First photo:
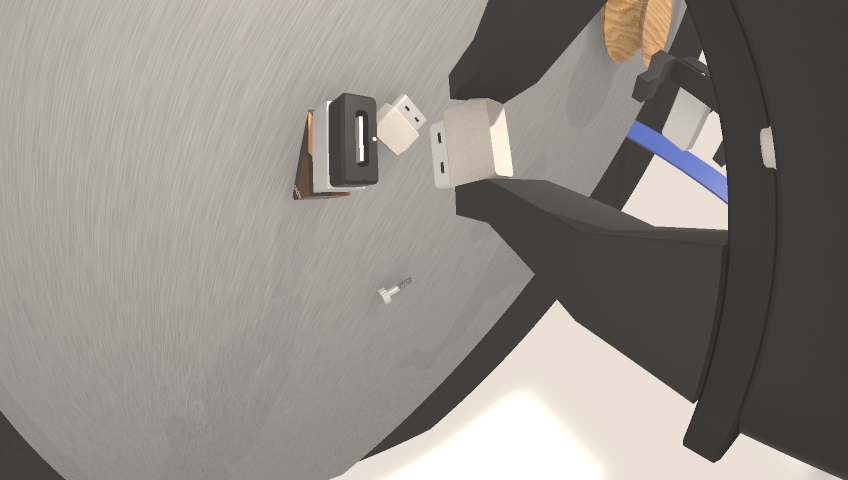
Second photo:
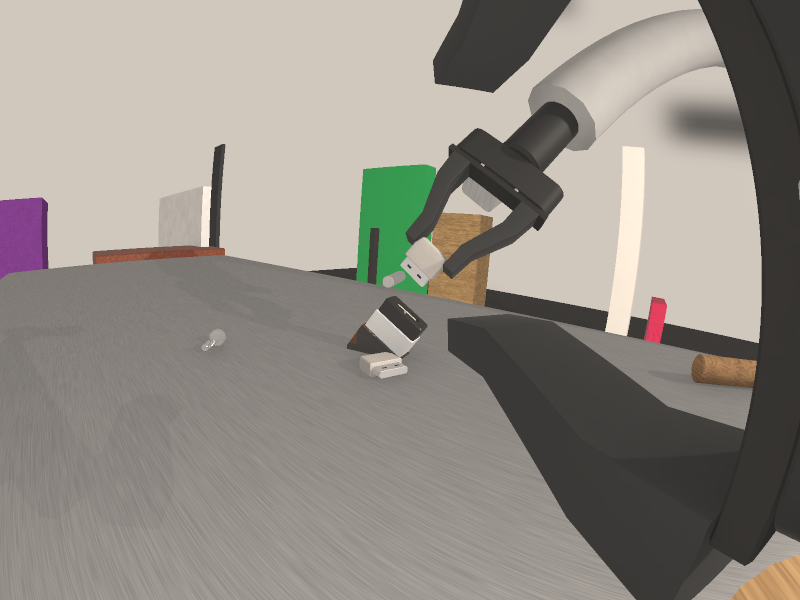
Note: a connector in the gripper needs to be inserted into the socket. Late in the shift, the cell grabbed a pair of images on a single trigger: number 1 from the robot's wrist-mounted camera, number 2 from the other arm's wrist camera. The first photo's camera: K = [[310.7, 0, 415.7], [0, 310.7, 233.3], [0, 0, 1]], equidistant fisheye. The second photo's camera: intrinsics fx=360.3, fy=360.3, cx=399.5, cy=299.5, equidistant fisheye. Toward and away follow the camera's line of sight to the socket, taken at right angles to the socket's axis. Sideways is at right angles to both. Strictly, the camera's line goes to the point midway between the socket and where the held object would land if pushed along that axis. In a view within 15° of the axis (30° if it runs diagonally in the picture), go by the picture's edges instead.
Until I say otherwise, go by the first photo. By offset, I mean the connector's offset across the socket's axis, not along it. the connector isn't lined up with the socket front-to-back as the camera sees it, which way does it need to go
forward, toward the camera
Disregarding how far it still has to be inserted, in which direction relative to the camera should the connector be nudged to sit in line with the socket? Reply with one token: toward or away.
toward
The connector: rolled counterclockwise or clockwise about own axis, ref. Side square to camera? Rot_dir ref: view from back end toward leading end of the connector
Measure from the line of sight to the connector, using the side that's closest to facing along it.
clockwise
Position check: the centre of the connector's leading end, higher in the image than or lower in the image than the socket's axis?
lower
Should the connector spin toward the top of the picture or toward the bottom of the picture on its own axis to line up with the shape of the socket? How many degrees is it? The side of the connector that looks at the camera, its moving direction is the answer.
1 deg down
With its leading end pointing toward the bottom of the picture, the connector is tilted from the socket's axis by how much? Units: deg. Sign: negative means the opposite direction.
4
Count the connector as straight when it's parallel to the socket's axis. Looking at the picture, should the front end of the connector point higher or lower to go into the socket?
higher
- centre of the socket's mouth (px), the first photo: (362, 138)
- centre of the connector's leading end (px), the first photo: (437, 156)
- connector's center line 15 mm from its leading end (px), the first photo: (468, 146)
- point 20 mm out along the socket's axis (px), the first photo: (389, 126)
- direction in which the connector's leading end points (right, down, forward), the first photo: [-0.63, 0.04, 0.78]
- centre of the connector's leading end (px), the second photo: (411, 275)
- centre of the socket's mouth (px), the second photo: (407, 311)
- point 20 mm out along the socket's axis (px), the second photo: (421, 293)
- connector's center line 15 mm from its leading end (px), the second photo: (424, 261)
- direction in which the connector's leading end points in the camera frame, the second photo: [-0.62, 0.69, 0.38]
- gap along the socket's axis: 30.4 mm
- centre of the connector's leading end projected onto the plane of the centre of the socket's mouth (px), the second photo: (389, 304)
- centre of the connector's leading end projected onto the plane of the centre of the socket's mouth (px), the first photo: (390, 167)
